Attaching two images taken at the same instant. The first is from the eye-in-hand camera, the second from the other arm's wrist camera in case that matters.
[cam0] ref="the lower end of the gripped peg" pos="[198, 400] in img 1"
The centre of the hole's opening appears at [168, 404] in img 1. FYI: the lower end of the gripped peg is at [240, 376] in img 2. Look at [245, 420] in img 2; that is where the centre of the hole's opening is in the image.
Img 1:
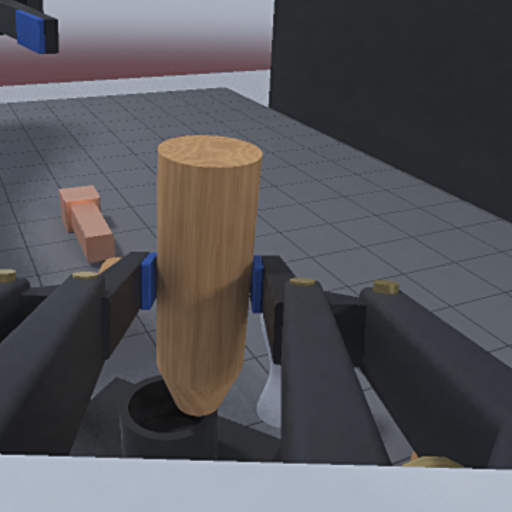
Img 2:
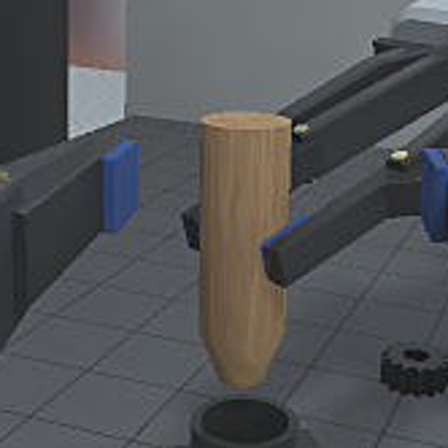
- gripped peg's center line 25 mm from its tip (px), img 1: [201, 327]
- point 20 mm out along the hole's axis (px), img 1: [167, 350]
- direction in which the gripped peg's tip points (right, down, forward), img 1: [-0.06, 0.88, 0.47]
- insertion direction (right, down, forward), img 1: [-0.02, 0.88, 0.47]
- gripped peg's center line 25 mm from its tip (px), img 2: [242, 293]
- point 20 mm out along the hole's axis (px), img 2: [248, 353]
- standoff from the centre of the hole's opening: 7.5 mm
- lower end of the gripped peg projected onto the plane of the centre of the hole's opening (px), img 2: [239, 400]
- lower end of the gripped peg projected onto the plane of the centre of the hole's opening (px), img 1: [197, 420]

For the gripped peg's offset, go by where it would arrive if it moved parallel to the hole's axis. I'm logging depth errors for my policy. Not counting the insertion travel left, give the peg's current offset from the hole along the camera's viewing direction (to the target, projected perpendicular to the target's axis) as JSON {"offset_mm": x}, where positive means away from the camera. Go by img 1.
{"offset_mm": -7.2}

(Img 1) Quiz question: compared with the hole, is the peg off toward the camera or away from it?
Toward it

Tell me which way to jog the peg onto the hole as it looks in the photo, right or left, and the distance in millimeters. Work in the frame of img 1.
Left, 8.6 millimeters

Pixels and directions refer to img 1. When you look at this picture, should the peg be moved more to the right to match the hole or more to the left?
left

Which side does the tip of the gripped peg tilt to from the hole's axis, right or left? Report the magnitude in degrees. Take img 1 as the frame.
2.0° left

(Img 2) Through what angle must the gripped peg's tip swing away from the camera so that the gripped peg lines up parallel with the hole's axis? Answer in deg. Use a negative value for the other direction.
1.5
